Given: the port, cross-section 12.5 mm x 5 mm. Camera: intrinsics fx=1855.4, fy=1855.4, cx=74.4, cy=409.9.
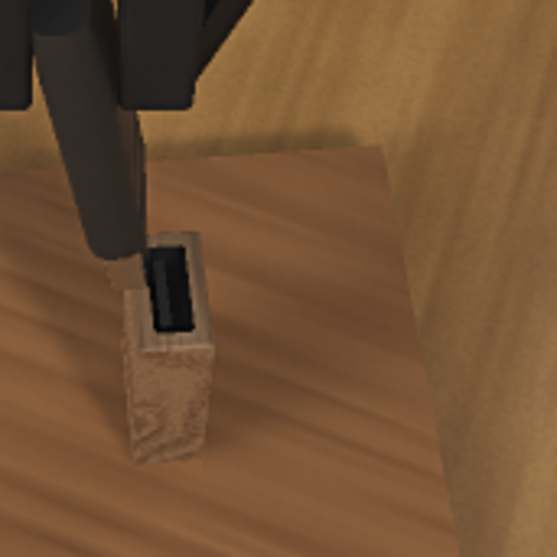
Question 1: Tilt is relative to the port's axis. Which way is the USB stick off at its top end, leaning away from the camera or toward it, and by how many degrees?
Toward the camera, 2°
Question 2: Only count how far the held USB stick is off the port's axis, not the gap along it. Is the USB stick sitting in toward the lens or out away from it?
out
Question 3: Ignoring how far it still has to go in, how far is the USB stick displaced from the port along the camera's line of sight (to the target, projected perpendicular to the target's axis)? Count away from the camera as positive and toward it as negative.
+3.6 mm
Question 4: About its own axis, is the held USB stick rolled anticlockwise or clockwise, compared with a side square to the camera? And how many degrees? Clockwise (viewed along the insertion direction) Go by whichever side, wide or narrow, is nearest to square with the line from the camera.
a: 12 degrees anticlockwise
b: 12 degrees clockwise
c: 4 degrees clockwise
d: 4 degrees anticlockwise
b
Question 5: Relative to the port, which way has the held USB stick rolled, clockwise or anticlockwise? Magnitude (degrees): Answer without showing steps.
5 degrees clockwise
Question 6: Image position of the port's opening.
x=169, y=289
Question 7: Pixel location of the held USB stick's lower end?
x=130, y=248
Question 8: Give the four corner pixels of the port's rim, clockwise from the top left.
x=144, y=247, x=184, y=244, x=195, y=331, x=154, y=334
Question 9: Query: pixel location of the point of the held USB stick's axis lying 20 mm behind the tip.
x=107, y=159
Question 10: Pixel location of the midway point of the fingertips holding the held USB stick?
x=74, y=61
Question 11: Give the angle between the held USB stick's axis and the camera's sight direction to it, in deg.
31
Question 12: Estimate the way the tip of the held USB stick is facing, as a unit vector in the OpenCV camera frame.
[0.16, 0.43, 0.89]
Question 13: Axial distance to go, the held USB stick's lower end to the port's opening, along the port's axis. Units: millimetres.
3.3 mm
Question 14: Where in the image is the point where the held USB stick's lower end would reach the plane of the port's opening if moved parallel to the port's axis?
x=129, y=262
